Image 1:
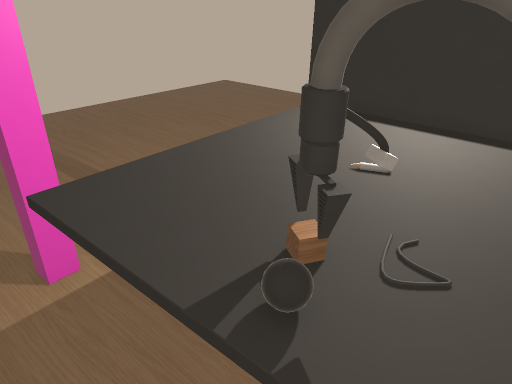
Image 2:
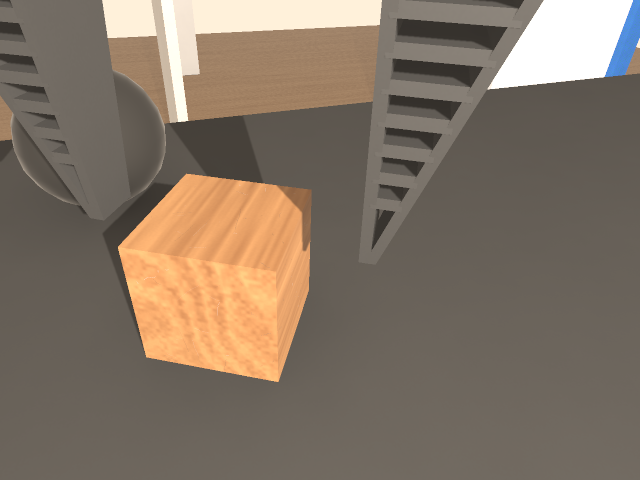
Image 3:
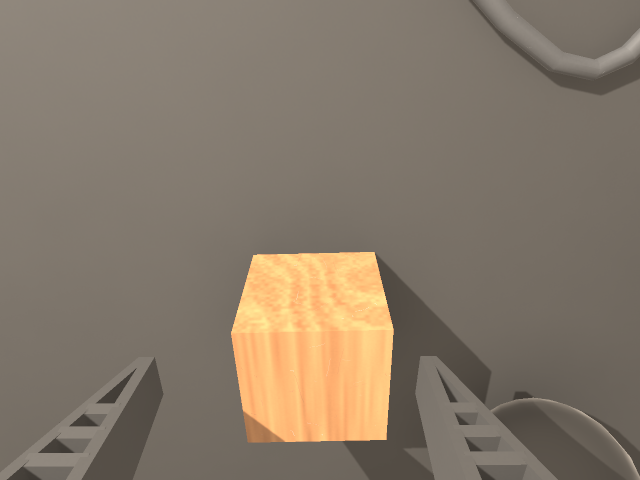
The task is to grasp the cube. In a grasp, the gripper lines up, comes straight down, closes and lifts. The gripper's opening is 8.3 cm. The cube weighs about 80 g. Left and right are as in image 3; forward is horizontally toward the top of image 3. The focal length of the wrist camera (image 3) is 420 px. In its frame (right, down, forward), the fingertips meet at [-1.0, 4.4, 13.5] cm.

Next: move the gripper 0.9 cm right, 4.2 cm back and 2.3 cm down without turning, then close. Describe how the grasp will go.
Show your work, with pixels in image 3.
Open fingertips: [218, 409] and [418, 408]
Their height above the table: 3.2 cm
Way in: clear.
The fingers overlap it by 1.9 cm from their tips.
Width at the pads: 5.0 cm
Once gripped, the pads press on it head-on.
Weight: about 80 g
Center of mass: [315, 340], 2.5 cm horizontally from the middle of where it's gripped
The pads can hold that.
Answer: It's held firmly, and lifts cleanly.

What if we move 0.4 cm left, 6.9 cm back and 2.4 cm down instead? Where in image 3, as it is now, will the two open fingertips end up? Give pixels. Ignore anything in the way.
[196, 452] and [382, 451]

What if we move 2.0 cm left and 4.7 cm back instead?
[125, 469] and [349, 468]

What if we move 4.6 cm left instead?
[14, 376] and [273, 375]

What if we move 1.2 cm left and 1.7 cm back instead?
[131, 413] and [375, 412]
